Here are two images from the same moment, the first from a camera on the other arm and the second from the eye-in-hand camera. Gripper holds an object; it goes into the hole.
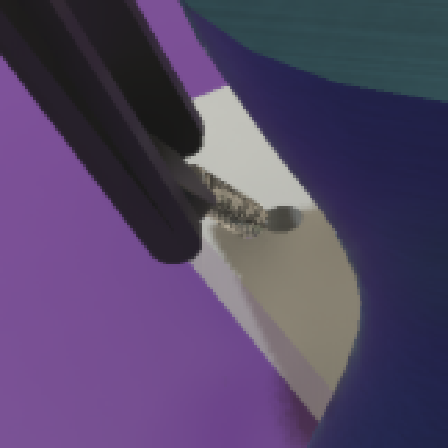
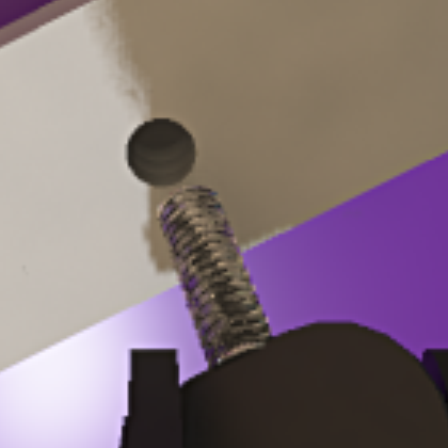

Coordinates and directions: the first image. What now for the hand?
Tilt the object's tail end 32 degrees right and 14 degrees to the far side, pivoting on its leading end. Shift the object 6 mm right and 3 mm to the far side. Then push it straight in.
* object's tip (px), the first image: (254, 222)
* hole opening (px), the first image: (282, 218)
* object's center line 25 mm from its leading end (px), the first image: (175, 174)
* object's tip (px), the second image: (187, 205)
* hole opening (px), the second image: (161, 152)
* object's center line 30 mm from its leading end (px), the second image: (275, 445)
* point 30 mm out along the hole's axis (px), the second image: (169, 252)
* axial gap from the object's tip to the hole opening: 3 mm
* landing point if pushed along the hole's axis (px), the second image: (186, 197)
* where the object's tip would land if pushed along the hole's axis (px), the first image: (256, 231)
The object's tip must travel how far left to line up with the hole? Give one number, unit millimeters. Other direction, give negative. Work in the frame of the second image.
2
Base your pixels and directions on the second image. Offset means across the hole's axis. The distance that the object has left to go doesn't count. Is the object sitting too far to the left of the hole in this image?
No
